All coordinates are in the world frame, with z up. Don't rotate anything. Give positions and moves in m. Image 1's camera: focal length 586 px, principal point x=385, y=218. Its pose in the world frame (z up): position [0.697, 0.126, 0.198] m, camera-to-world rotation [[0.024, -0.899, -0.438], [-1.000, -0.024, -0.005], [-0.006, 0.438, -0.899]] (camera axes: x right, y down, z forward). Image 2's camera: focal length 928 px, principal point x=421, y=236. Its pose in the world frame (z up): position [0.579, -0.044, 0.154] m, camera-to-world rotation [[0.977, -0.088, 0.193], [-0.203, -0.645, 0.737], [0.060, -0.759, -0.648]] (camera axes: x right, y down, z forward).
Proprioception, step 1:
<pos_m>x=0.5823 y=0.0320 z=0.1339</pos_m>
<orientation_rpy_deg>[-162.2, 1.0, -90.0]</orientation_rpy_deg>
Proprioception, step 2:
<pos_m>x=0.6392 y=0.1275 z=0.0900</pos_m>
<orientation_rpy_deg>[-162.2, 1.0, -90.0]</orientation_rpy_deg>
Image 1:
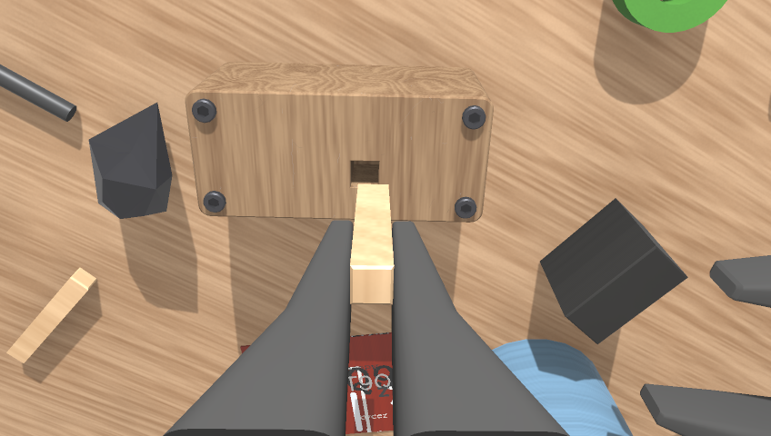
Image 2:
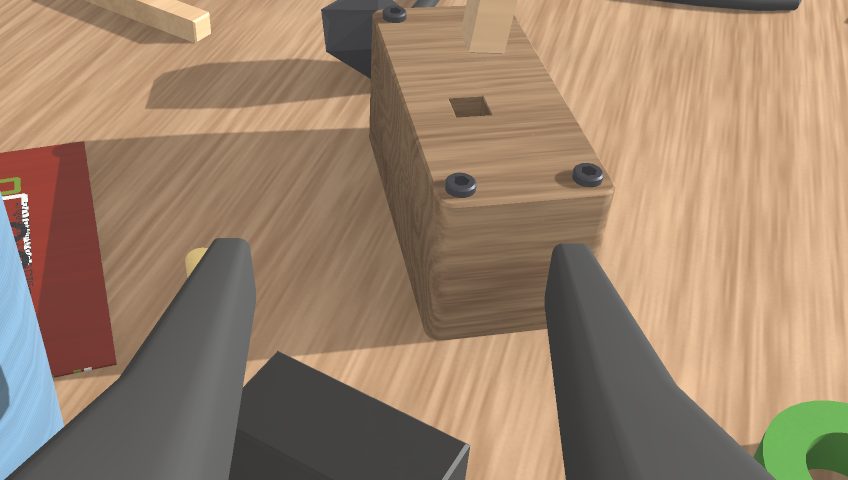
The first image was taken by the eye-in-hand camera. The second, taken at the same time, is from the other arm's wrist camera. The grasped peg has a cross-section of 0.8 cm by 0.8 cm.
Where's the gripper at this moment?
x=0.6392 y=0.1275 z=0.0900

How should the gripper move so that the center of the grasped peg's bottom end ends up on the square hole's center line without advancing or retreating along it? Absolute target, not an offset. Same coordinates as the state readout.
x=0.6389 y=0.1304 z=0.0900

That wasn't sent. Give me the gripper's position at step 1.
x=0.5823 y=0.0320 z=0.1339
